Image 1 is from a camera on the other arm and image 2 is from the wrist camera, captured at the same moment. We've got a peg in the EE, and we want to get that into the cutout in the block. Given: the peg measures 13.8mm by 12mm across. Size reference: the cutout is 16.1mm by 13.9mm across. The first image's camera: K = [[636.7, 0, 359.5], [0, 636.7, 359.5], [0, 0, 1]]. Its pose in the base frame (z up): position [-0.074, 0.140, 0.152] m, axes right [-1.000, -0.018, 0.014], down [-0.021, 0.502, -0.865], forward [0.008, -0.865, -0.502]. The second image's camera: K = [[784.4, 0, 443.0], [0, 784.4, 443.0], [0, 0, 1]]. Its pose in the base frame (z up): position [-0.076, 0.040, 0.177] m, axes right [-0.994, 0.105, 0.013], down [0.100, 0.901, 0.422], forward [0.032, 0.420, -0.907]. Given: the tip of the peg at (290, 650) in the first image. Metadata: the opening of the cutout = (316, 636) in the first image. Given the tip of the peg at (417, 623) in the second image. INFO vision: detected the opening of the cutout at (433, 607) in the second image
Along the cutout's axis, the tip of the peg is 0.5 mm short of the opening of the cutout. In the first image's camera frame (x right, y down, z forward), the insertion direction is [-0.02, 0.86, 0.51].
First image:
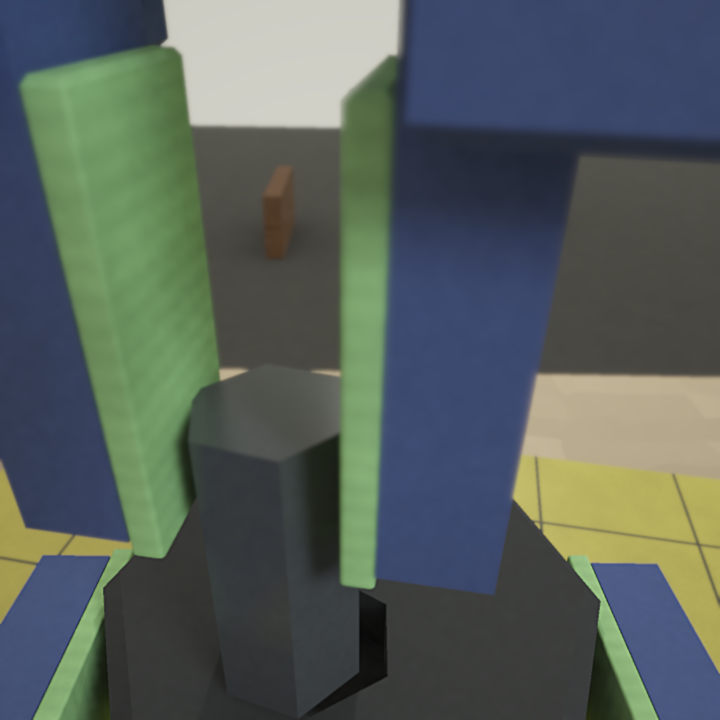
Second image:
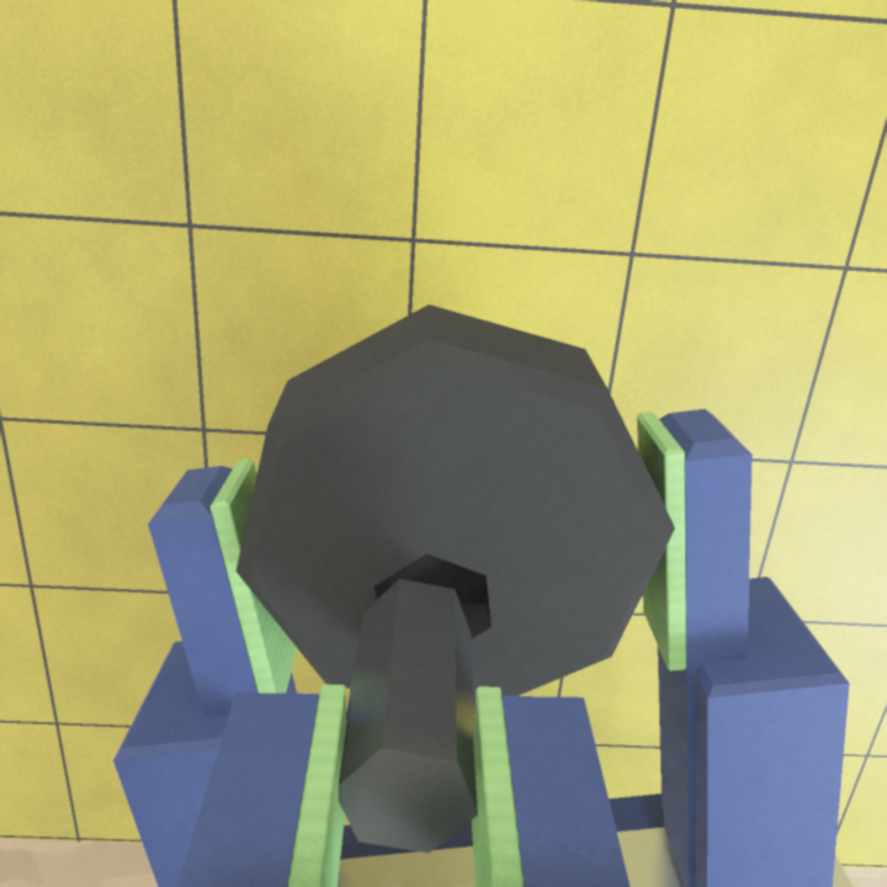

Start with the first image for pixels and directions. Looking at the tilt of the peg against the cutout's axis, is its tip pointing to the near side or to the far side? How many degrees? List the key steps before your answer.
Tip at (290, 650)
20 mm back along its center line: (278, 485)
If it were straight, that would be at (281, 493)
The difference has a component of 8.4 px to the far side
At about 8.53 px/mm, that's 8.4 / 8.53 = 1.0 mm
Its rear end leans asin(1.0 / 20) = 3° that way, so its tip points to the near side
Answer: 3 degrees to the near side

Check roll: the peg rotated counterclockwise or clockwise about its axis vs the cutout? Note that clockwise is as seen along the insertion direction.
Counterclockwise

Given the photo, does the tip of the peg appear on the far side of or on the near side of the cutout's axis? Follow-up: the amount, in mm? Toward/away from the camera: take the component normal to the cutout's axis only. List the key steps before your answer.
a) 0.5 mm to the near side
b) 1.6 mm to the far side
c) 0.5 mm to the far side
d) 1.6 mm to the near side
The first image: tip at (290, 650), cutout at (316, 636)
The second image: tip at (417, 623), cutout at (433, 607)
Let g be the gap along the axis, d the offset away from the first image's camera, and s the offset to the right in the first image
s ≈ -2.5 mm
In the first image it looks -1.1 mm out along the axis: 0.58 g + 0.81 d + 0.03 s = -1.1
In the second image it looks 2.0 mm out along the axis: 0.61 g - 0.77 d - 0.18 s = 2.0
Solving: g = 0.5 mm, d = -1.6 mm
Answer: d
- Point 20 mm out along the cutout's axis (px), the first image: (312, 482)
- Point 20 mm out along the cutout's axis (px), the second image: (435, 729)
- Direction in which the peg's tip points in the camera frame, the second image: [0.01, -0.39, 0.92]
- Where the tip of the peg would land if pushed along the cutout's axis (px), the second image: (417, 621)
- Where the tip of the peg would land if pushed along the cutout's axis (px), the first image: (291, 653)

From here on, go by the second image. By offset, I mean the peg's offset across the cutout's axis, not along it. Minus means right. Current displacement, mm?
2.1 mm

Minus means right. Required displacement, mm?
-2.1 mm
